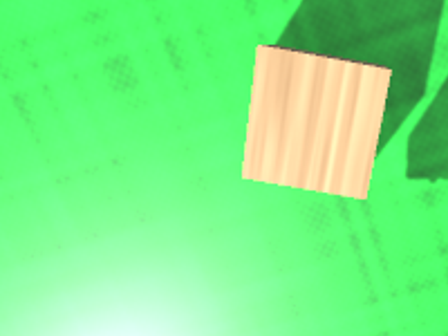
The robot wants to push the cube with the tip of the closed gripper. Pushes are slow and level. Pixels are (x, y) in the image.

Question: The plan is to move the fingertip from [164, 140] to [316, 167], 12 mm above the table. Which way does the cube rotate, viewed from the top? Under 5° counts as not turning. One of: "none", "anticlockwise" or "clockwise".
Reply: anticlockwise
